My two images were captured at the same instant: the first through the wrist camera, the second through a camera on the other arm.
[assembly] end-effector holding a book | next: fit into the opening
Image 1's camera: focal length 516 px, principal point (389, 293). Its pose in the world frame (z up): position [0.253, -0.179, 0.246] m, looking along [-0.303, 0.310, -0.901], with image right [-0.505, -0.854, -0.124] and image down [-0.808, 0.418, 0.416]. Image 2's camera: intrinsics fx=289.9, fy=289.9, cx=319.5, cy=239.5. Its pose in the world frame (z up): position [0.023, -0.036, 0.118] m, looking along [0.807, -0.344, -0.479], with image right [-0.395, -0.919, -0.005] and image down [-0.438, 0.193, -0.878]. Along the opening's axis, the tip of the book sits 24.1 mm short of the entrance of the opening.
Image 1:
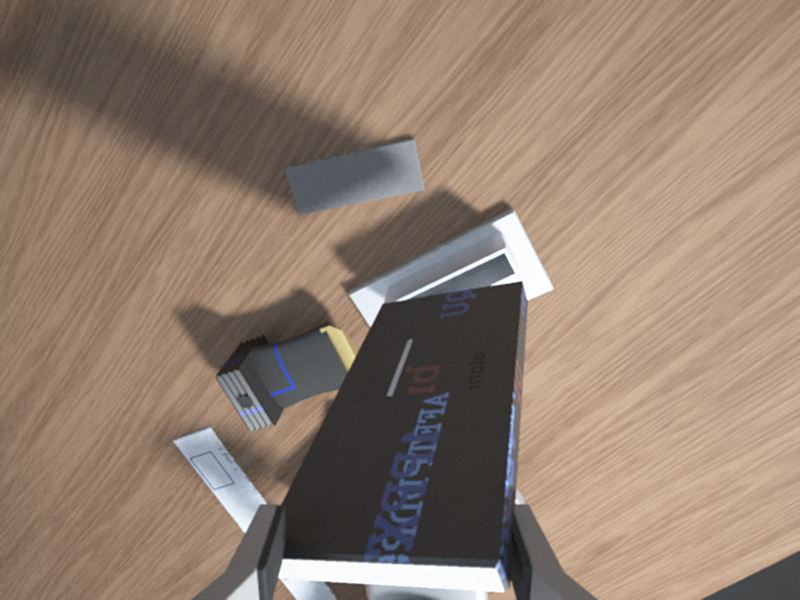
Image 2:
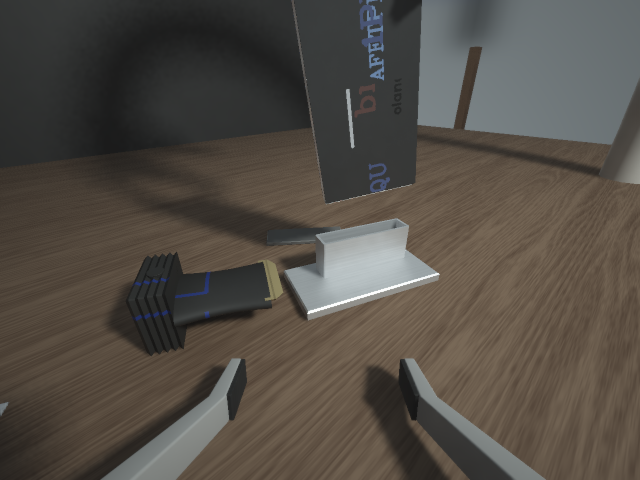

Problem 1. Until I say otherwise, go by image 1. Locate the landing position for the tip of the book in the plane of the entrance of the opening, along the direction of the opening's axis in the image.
(453, 277)
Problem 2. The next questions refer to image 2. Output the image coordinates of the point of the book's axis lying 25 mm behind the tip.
(366, 153)
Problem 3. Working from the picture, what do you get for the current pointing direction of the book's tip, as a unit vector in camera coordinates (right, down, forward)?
[0.15, 0.82, 0.56]
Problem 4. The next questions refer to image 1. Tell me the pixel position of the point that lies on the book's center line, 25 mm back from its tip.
(442, 336)
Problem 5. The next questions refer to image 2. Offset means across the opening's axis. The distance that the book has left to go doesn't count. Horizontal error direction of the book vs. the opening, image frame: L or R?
R
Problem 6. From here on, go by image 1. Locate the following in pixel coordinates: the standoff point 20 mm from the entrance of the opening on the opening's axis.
(447, 311)
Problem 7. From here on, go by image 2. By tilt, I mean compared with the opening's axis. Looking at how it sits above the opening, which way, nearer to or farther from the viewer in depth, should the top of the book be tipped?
Away from the viewer
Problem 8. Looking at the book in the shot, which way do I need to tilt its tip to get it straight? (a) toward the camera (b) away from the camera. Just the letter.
a
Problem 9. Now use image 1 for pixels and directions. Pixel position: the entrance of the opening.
(448, 292)
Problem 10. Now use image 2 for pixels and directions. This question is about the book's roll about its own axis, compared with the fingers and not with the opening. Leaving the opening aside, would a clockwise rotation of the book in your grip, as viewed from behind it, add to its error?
No
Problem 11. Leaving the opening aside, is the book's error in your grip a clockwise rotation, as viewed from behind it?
No
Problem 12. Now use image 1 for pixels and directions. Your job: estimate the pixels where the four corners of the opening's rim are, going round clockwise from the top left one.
(385, 309), (504, 252), (515, 273), (397, 328)
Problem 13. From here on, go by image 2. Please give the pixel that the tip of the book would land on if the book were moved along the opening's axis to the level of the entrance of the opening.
(366, 225)
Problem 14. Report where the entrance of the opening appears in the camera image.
(363, 230)
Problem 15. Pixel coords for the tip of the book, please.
(368, 191)
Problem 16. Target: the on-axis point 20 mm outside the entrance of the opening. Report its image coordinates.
(365, 201)
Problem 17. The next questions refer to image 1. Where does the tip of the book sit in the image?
(452, 300)
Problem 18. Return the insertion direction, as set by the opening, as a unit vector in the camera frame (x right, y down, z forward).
[0.12, -0.42, 0.90]
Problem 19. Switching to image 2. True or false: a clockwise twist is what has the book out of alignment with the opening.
True
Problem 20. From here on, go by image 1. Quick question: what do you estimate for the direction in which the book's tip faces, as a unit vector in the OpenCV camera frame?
[0.25, -0.51, 0.82]
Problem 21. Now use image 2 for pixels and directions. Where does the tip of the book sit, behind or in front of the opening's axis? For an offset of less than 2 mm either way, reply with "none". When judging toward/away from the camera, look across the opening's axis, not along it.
Behind
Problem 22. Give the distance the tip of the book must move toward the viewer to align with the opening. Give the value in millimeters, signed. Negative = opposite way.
7.4
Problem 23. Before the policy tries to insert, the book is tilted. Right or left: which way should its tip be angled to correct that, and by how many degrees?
Left, 7.3 degrees
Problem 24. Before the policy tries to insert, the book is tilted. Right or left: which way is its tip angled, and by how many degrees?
Right, 7.3 degrees
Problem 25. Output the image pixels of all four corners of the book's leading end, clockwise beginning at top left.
(324, 199), (408, 180), (413, 184), (326, 204)
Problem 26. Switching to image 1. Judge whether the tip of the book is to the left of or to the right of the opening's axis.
Right
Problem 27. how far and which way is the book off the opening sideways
1.8 mm right
